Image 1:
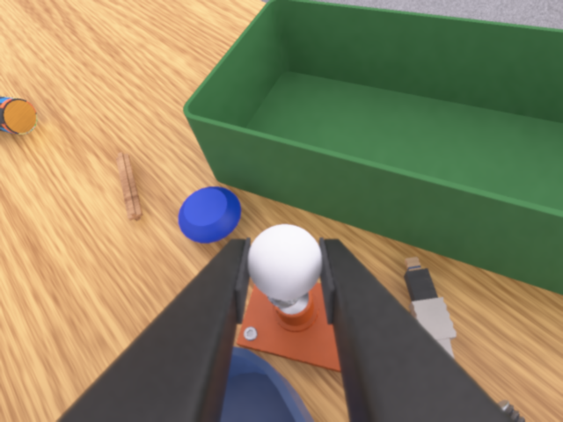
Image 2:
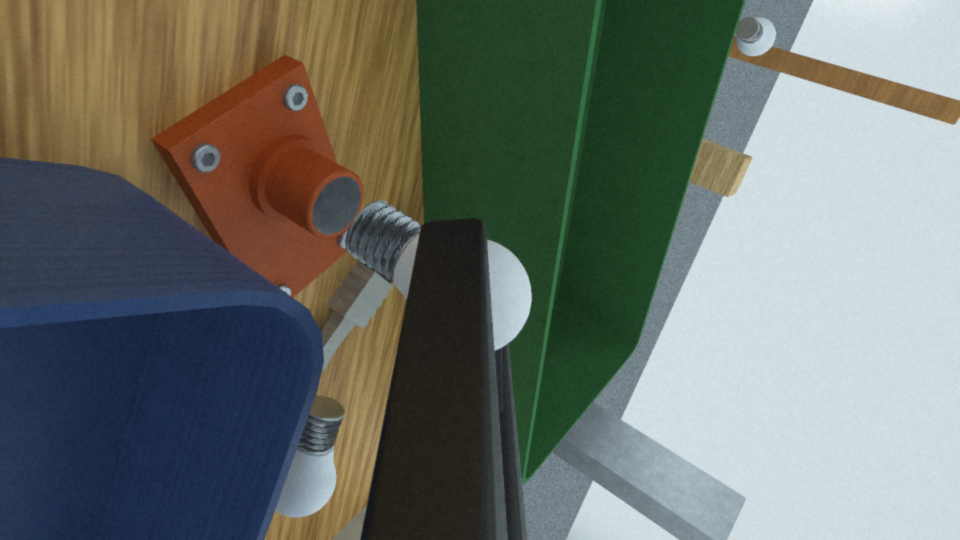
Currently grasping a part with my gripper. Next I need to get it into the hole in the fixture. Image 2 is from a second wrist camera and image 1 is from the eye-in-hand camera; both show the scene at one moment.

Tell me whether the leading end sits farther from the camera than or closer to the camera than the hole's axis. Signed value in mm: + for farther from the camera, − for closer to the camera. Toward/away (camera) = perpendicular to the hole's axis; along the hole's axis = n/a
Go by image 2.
-2
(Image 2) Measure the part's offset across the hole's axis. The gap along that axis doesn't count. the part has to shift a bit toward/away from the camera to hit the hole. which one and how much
away, 2 mm
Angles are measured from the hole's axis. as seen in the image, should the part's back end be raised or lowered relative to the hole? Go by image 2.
it should be raised.
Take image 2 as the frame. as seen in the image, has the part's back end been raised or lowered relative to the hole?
it's been lowered.
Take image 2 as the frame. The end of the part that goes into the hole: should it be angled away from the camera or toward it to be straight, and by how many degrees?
Away from the camera, 8°
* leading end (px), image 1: (283, 291)
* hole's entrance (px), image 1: (291, 296)
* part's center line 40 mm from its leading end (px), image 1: (285, 247)
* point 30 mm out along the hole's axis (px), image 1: (282, 270)
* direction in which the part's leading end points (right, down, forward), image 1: [-0.01, 0.52, 0.85]
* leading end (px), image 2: (366, 227)
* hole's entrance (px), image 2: (337, 206)
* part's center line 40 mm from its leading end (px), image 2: (517, 324)
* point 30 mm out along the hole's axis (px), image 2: (435, 263)
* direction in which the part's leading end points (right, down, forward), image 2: [-0.80, -0.50, 0.32]
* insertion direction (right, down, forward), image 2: [-0.78, -0.44, 0.44]
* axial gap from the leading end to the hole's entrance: 12 mm
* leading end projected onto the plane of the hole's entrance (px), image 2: (329, 205)
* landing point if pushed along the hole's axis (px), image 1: (287, 300)
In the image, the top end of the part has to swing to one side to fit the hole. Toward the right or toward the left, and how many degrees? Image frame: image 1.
Toward the left, 7°
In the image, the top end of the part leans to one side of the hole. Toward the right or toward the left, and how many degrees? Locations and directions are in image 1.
Toward the right, 7°
